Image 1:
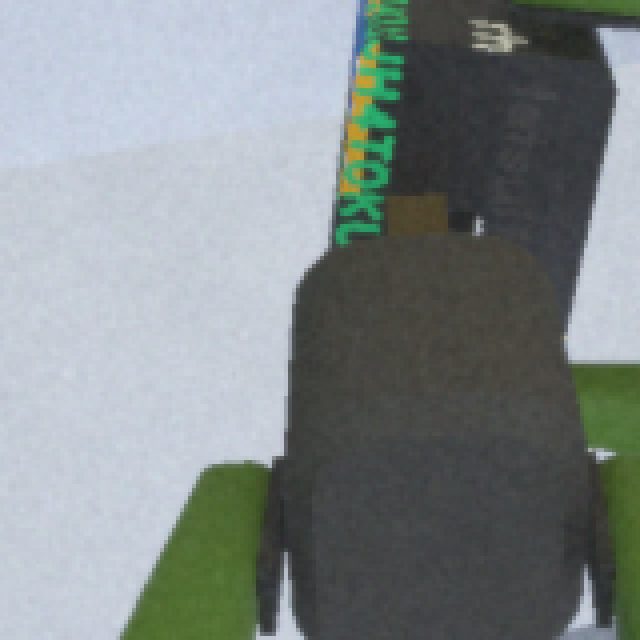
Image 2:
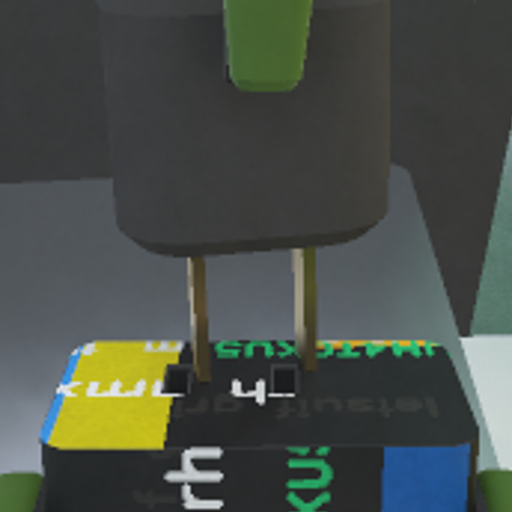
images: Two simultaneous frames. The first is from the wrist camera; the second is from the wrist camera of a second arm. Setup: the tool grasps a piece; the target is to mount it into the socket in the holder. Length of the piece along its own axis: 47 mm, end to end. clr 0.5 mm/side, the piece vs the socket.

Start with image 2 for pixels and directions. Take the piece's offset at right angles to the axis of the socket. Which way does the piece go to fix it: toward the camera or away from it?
Toward the camera, 2 mm.
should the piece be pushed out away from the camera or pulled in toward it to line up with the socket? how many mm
pulled in toward the camera, 2 mm
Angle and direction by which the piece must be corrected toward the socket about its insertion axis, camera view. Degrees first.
8° clockwise
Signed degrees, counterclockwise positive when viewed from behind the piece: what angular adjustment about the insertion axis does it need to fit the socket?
-8
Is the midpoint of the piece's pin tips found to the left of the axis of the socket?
No
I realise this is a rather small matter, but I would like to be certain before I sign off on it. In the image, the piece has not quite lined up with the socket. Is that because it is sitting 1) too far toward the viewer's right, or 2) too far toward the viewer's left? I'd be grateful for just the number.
1
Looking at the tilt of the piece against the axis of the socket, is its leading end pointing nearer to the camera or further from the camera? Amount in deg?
Further, 2°
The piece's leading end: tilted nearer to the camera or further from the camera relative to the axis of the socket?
Further
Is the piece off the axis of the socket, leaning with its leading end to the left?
No
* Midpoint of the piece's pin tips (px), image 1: (416, 249)
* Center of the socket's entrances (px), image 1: (431, 270)
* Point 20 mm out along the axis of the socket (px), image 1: (435, 376)
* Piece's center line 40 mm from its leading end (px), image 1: (435, 501)
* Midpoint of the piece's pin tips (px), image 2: (254, 367)
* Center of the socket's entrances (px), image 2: (231, 378)
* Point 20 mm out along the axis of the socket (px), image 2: (229, 218)
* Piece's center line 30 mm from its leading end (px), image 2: (245, 126)
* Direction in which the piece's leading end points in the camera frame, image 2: [0.03, 0.94, 0.33]
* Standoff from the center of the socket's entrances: 0 mm
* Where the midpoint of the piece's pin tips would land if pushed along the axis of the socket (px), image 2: (254, 371)
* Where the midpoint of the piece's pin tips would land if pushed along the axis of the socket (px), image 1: (416, 247)
